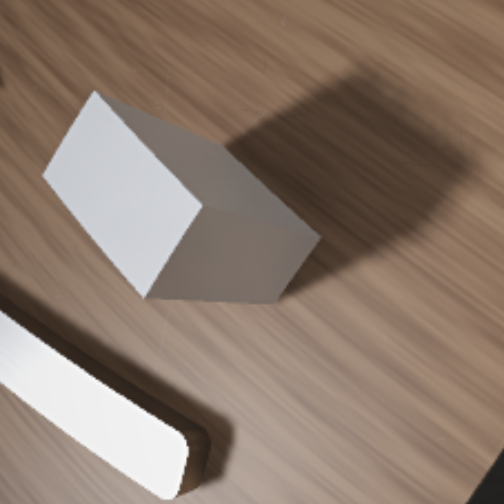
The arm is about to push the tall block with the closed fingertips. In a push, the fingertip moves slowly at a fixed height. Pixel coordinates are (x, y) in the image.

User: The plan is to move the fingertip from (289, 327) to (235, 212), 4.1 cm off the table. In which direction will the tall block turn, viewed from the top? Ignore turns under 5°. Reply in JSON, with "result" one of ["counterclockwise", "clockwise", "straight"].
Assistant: {"result": "counterclockwise"}
